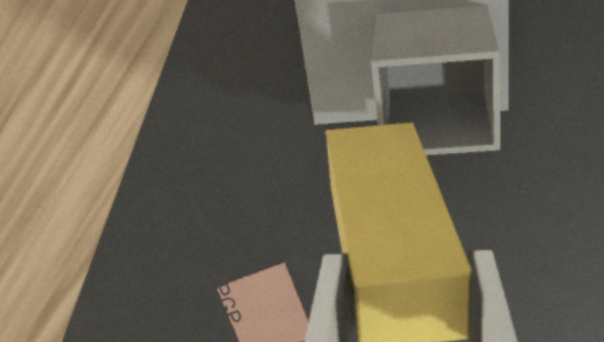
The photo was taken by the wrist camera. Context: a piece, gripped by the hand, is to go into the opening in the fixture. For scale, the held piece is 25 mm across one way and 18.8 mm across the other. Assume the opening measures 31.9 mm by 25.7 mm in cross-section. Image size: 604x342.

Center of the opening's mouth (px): (437, 107)
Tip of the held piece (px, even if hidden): (370, 155)
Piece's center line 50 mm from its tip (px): (396, 247)
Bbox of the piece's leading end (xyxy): [327, 123, 411, 186]
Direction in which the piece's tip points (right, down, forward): [-0.16, -0.61, 0.78]
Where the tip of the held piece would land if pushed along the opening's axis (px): (371, 150)
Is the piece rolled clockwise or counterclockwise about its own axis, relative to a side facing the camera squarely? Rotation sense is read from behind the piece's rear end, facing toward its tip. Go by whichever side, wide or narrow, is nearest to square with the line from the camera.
Clockwise
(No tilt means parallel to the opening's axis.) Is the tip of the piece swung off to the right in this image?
No.
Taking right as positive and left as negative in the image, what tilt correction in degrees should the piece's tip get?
10°
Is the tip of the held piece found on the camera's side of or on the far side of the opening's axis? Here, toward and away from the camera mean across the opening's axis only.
Far side
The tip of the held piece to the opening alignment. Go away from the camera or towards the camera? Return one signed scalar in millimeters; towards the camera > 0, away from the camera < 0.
+14.0
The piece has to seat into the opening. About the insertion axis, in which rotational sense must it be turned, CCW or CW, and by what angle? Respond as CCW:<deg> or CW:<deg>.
CCW:3
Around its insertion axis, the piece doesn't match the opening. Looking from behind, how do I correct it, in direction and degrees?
Counter-clockwise by 3°
